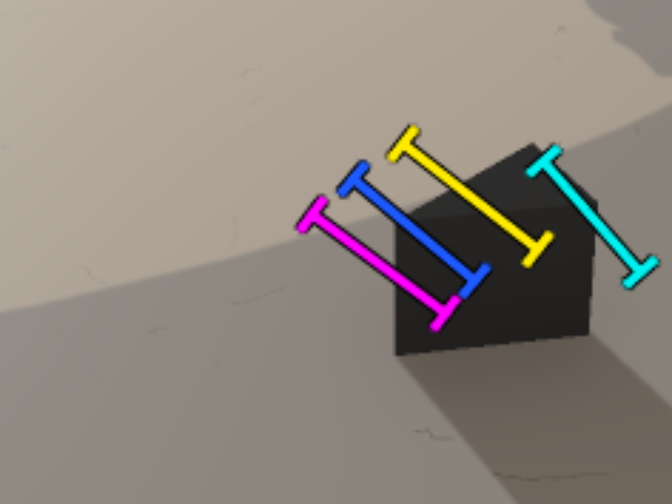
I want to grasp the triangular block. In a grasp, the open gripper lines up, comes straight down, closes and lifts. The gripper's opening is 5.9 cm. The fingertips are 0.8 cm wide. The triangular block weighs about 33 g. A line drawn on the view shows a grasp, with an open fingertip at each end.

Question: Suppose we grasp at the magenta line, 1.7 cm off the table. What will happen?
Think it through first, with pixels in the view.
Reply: Open fingertips: [312, 214] and [445, 313]
Way in: clear.
The fingers overlap it by 2.7 cm from their tips.
Width at the pads: 0.8 cm
Once gripped, the pads press on it about 20° from head-on.
Weight: about 33 g
Center of mass: [507, 255], 2.5 cm horizontally from the middle of where it's gripped
The pads can hold that.
Answer: It's held firmly, and lifts cleanly.
